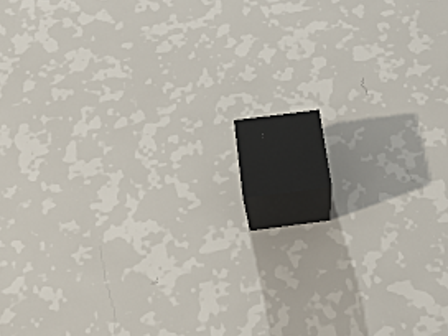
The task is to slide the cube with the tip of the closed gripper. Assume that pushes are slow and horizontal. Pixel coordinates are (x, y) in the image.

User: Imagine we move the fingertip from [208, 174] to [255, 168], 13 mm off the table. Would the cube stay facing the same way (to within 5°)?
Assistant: No

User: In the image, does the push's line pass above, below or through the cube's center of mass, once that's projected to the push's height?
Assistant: Above it

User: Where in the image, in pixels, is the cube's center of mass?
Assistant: [283, 172]

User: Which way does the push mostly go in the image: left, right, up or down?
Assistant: right
